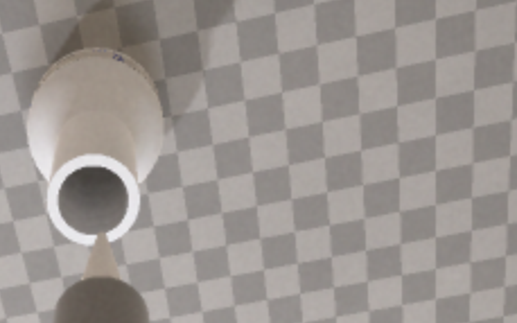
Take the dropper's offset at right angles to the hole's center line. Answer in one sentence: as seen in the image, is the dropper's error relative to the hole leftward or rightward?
Its error is rightward.
